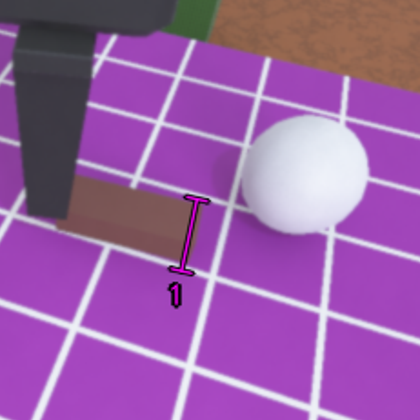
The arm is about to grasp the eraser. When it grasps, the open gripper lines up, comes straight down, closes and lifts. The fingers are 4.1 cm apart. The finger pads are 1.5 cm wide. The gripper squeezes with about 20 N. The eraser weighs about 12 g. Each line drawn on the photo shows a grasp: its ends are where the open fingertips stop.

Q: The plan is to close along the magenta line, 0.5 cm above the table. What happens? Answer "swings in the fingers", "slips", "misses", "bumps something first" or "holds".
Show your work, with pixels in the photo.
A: Open fingertips: (181, 271) and (197, 199)
Way in: clear.
The fingers overlap it by 0.7 cm from their tips.
Width at the pads: 2.1 cm
Once gripped, the pads press on it head-on.
Weight: about 12 g
Center of mass: (128, 217), 2.4 cm horizontally from the middle of where it's gripped
The pads can hold that.
Answer: holds
